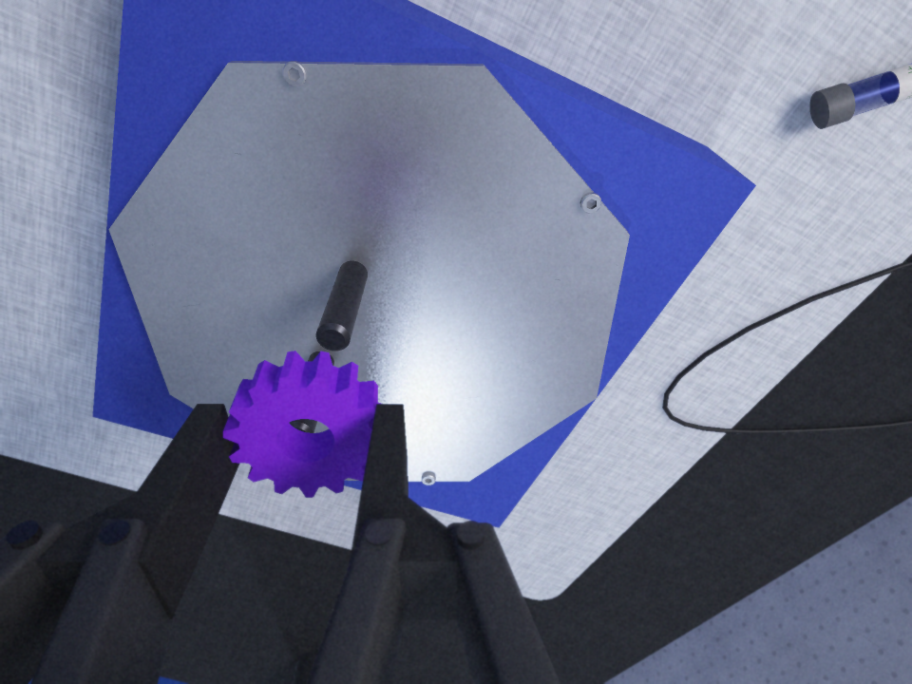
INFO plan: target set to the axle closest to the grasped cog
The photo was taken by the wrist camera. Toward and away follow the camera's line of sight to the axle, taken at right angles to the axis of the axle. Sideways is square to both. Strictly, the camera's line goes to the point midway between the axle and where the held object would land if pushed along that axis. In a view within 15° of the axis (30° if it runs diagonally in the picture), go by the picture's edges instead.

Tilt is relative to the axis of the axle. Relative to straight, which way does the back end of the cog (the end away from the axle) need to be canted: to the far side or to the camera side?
Far side
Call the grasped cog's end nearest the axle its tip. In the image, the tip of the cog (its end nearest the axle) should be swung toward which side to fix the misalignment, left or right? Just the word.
right
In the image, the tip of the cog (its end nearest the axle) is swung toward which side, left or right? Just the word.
left
